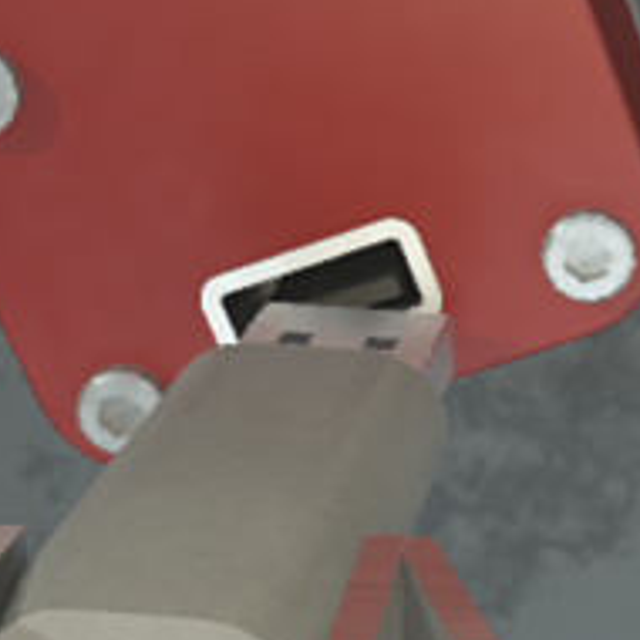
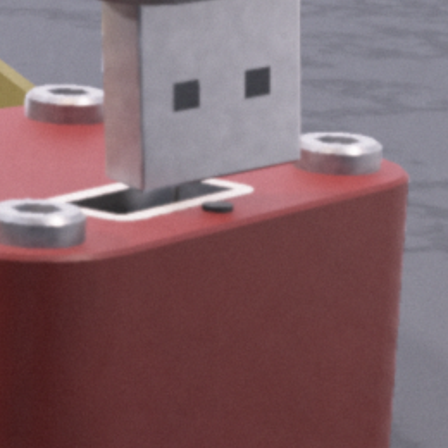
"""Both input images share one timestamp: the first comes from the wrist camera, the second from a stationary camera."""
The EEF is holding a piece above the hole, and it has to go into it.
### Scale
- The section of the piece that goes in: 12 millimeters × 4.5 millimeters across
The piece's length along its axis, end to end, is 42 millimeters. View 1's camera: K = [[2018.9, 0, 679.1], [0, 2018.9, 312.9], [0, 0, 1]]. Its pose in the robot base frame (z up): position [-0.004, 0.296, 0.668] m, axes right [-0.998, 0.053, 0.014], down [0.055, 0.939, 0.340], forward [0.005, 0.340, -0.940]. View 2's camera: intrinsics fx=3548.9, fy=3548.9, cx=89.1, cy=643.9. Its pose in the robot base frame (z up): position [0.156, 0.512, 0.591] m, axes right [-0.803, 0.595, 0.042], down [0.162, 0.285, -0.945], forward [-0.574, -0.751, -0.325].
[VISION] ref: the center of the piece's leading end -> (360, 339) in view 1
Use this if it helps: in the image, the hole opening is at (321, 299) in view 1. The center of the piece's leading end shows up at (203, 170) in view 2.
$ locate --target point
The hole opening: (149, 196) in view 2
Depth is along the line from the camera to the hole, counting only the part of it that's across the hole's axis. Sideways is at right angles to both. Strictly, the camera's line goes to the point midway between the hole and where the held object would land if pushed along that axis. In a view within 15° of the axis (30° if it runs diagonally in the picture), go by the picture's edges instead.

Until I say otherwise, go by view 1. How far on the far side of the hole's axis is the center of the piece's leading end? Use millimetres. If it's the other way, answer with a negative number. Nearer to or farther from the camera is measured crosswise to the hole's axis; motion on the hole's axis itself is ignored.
0.8

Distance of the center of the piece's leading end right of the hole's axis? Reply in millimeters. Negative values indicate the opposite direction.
3.2

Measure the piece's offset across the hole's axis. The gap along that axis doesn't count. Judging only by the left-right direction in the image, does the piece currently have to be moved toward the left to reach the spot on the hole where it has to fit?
Yes

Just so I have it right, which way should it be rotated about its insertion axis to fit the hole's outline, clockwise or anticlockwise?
Anticlockwise

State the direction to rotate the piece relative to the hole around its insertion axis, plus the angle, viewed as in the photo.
counterclockwise, 21°

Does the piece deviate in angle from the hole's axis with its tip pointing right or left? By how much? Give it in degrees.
5 deg right

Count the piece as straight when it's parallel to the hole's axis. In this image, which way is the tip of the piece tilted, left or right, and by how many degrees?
Right, 5 degrees

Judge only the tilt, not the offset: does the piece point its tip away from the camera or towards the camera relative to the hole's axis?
Towards

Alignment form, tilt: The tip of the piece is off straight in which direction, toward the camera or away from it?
The tip is off straight by 4° toward the camera.

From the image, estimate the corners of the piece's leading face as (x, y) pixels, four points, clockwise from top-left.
(266, 300), (453, 313), (453, 378), (269, 365)

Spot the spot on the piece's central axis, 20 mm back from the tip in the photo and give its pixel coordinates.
(275, 478)

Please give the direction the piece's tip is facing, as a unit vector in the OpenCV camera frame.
[0.09, -0.37, 0.93]

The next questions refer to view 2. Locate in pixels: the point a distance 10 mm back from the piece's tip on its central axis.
(201, 13)

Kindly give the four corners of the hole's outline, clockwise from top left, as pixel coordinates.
(57, 204), (175, 177), (238, 189), (121, 217)

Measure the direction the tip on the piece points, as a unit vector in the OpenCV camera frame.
[0.03, 0.92, 0.40]

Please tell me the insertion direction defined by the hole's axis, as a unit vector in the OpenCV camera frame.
[-0.04, 0.94, 0.33]

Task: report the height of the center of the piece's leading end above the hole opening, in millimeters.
1.9

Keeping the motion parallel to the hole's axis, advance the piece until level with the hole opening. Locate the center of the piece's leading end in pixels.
(201, 199)

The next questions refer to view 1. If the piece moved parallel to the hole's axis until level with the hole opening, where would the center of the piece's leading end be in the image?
(364, 329)

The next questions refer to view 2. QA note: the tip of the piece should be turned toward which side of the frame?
Left
